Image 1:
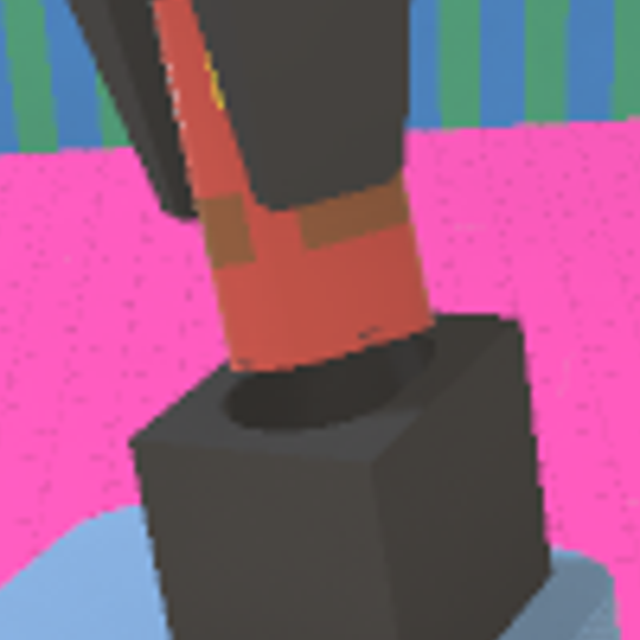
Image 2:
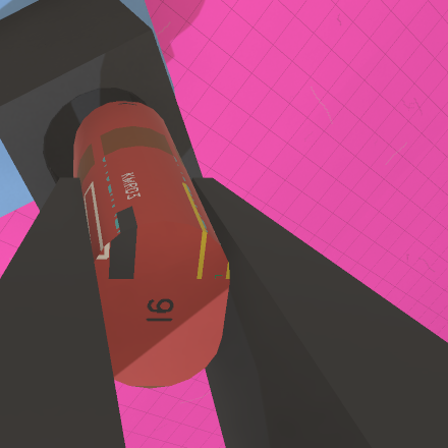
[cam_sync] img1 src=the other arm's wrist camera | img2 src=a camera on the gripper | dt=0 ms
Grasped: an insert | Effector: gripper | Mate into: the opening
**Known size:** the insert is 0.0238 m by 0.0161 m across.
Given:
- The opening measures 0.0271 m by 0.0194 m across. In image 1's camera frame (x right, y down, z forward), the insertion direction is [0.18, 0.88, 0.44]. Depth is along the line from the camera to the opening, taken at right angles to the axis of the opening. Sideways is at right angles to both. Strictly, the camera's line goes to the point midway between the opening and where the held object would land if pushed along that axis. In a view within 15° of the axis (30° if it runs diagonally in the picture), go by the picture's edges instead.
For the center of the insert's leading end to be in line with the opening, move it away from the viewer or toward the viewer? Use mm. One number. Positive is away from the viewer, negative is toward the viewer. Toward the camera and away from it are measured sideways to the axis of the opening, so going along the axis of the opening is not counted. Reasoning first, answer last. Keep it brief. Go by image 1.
Image 1: leading end at (332, 345), opening at (329, 376)
Image 2: leading end at (120, 166), opening at (107, 158)
Let g be the gap along the axis, d the offset away from image 1's camera, and s the offset to the right in image 1
s ≈ 0.9 mm
In image 1 it looks 3.3 mm out along the axis: 0.92 g + 0.39 d = 3.3
In image 2 it looks 2.4 mm out along the axis: 0.58 g - 0.74 d - 0.34 s = 2.4
Solving: g = 3.9 mm, d = -0.6 mm
Answer: 0.6
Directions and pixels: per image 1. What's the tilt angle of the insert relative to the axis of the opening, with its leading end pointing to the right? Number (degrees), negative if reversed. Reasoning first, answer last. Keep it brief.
Leading end at (332, 345)
10 mm back along its center line: (314, 255)
If it were straight, that would be at (319, 259)
The difference has a component of 4.1 px to the left
At about 9.31 px/mm, that's 4.1 / 9.31 = 0.4 mm
Its tail end leans asin(0.4 / 10) = 2° that way, so its leading end points to the right
Answer: 2
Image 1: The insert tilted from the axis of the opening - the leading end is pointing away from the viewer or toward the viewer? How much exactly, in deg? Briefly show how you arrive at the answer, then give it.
If it were straight, the insert would be seen about 68° from end-on
It's seen about 83° from end-on
Its tail end leans 83 - 68 = 15° away from the viewer, so its leading end points toward the viewer
Answer: 15° toward
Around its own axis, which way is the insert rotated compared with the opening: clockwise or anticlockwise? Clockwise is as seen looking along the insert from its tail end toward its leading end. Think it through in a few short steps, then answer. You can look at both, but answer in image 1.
Across its leading end, its midline runs from (244, 372) to (417, 319)
Matched to the opening, that would run from (276, 369) to (385, 322)
So it's rolled about 24° clockwise
Answer: Clockwise
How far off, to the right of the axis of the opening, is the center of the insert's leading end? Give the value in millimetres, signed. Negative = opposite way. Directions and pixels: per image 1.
0.9
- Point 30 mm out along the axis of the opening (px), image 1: (286, 114)
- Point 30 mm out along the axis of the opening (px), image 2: (176, 264)
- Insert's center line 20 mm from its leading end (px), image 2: (135, 225)
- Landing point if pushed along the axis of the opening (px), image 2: (113, 155)
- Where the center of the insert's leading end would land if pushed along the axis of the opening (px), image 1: (337, 377)
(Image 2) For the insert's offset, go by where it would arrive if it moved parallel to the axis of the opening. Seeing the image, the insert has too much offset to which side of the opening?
The right
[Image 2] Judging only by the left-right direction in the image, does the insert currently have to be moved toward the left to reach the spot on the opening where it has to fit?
Yes
